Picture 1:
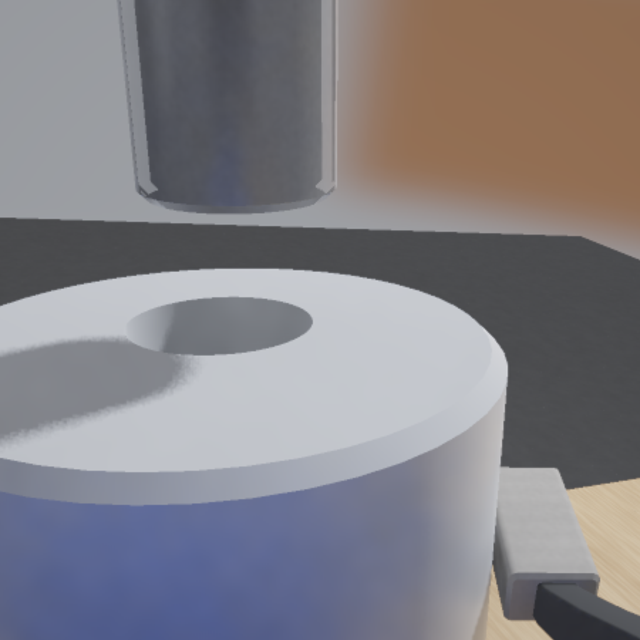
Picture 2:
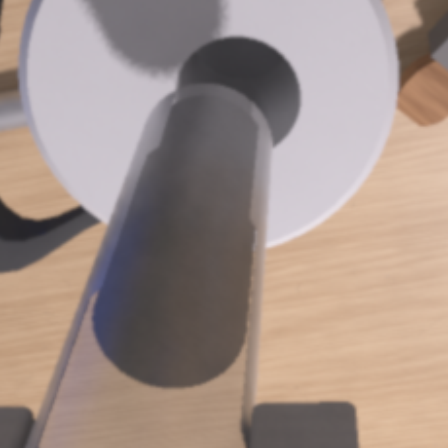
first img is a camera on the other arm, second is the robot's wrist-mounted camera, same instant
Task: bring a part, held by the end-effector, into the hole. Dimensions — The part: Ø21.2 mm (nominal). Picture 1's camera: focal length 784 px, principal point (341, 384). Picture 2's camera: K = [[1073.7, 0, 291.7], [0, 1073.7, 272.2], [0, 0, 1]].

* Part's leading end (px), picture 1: (237, 195)
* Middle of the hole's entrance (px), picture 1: (219, 322)
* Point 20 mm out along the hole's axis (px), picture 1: (208, 149)
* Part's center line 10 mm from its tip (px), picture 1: (233, 96)
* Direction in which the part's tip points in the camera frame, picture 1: [-0.01, 0.91, 0.41]
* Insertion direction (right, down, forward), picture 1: [0.01, 0.92, 0.38]
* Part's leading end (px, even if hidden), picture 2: (207, 144)
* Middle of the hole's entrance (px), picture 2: (237, 98)
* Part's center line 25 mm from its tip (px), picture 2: (194, 208)
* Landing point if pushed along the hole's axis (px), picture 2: (211, 112)
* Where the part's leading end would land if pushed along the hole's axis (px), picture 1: (245, 333)
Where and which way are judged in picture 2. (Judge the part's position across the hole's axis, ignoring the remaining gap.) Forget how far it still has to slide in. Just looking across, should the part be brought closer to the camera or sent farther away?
closer
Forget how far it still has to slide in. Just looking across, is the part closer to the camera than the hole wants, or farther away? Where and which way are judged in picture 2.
farther away
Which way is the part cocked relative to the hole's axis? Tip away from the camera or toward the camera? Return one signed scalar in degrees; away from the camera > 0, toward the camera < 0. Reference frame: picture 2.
0
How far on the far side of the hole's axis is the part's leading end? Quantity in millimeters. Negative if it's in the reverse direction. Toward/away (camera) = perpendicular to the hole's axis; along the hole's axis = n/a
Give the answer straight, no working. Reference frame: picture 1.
-4.4
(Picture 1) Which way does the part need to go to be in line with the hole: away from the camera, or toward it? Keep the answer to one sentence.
It needs to go away from the camera.
